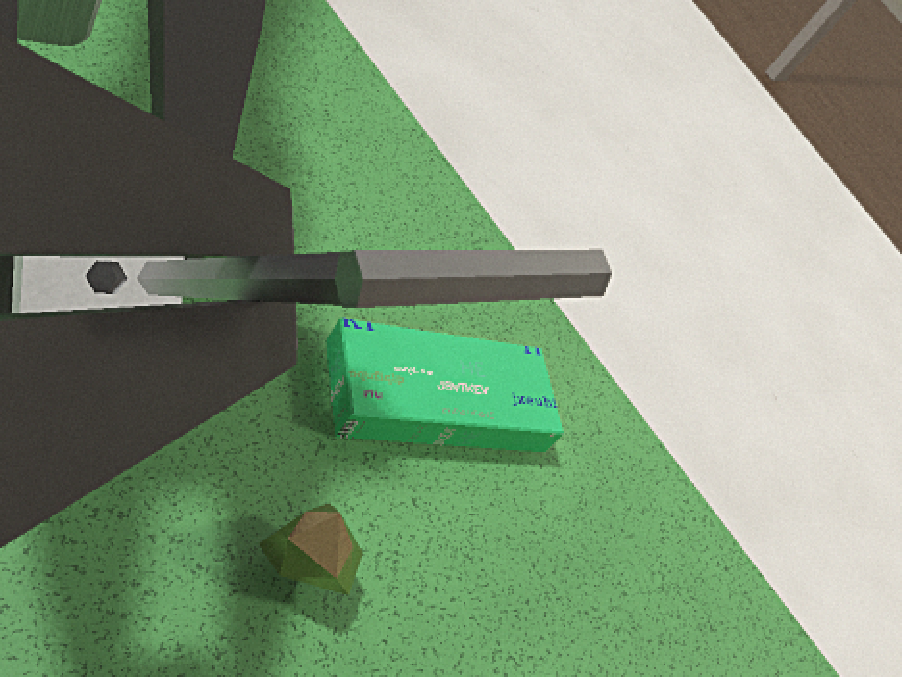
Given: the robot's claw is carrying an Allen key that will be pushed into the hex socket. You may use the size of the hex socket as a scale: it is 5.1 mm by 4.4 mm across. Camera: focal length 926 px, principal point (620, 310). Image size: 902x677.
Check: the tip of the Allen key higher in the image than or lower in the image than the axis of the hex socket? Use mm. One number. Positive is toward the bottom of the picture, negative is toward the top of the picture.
0
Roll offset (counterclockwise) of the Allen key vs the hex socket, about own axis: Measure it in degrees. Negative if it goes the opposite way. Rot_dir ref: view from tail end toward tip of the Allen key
5
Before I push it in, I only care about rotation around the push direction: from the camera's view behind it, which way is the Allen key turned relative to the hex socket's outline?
Counterclockwise
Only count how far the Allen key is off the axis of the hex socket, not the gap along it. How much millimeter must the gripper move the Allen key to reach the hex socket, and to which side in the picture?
3 mm to the left
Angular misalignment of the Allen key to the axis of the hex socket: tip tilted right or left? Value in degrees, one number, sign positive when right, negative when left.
0
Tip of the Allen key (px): (157, 277)
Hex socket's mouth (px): (106, 277)
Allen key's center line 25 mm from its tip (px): (225, 278)
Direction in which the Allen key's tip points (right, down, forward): [-0.66, -0.03, 0.76]
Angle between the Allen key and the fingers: 55°
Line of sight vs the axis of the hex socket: 12°
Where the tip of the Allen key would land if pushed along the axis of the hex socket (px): (128, 277)
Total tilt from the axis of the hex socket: 0°
